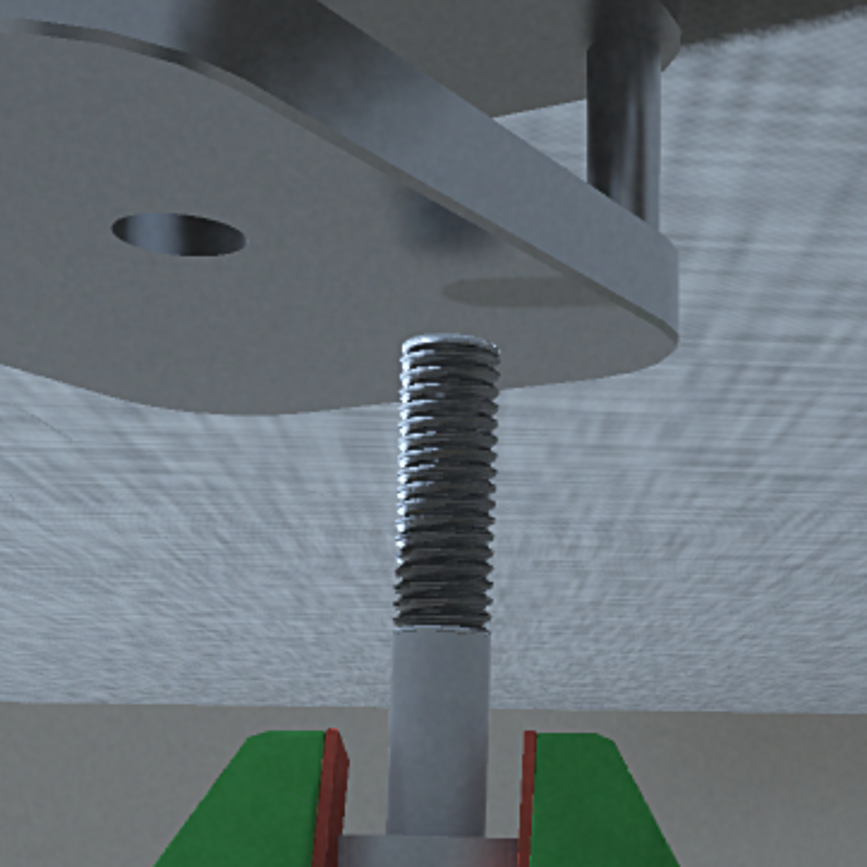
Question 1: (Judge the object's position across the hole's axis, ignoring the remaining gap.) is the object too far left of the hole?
no
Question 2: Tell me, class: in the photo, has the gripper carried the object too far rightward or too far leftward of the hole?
It has carried it too far rightward.
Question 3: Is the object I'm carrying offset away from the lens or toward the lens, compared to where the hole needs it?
It's offset away from the lens.
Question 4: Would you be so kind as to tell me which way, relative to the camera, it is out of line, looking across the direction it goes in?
Away from the camera
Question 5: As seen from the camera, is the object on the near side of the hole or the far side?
far
